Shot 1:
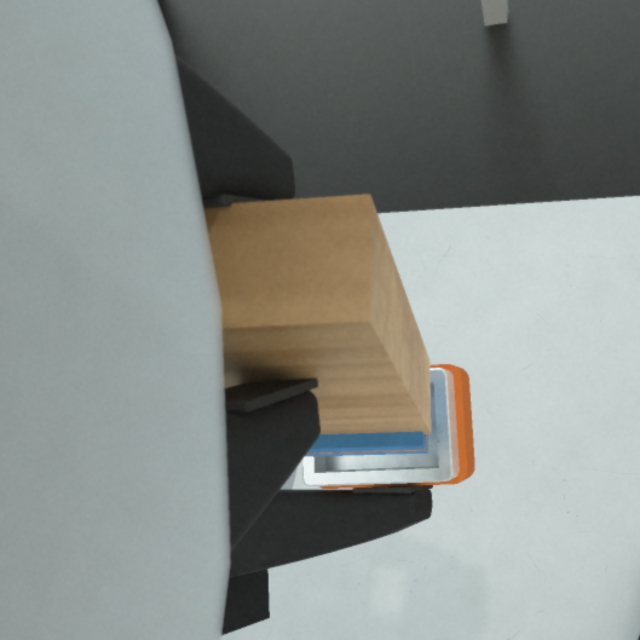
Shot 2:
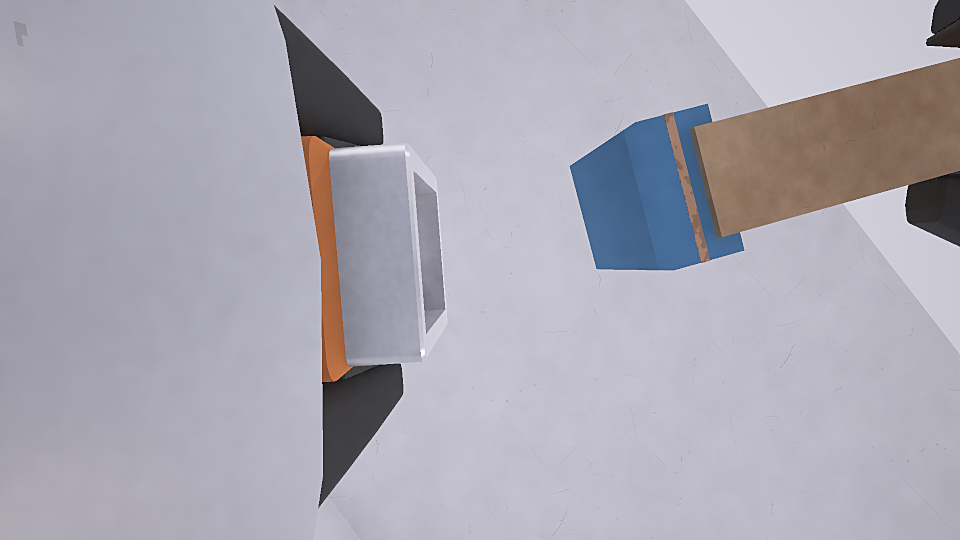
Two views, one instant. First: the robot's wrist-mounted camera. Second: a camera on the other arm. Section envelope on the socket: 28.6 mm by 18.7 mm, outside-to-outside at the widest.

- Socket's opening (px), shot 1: [373, 427]
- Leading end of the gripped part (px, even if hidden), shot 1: [353, 408]
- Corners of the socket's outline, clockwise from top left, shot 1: [310, 389], [433, 381], [438, 468], [314, 473]
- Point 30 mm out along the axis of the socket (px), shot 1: [327, 431]
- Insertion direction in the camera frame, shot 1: [0.24, 0.11, 0.96]
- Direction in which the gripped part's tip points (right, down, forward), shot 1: [0.12, 0.31, 0.94]
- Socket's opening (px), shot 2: [432, 251]
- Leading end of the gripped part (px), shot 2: [607, 210]
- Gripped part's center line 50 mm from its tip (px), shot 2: [922, 125]
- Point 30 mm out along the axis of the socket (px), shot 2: [651, 236]
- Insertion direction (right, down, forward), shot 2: [-1.00, 0.07, 0.02]
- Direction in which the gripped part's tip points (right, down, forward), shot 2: [-0.96, 0.26, -0.10]
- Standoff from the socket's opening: 24.9 mm
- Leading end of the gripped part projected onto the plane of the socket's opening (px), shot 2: [432, 223]
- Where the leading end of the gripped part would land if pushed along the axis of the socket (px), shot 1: [387, 408]
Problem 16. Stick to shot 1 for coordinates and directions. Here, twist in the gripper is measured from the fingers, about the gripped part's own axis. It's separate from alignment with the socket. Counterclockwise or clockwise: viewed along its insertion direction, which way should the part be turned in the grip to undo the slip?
It should be turned counterclockwise in the grip.
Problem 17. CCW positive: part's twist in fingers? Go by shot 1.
-3°
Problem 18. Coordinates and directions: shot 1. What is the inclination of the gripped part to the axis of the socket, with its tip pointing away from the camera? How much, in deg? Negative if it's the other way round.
+7
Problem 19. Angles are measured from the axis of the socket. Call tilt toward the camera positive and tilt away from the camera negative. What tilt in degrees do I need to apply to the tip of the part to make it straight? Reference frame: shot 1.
+7°
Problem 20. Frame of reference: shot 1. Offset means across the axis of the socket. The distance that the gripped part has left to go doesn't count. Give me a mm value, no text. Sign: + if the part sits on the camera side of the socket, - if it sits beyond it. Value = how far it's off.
3.5
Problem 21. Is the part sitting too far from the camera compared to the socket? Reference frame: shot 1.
No
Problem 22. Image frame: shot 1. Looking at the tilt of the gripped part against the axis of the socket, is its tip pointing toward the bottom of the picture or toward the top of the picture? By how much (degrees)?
Down, 11°
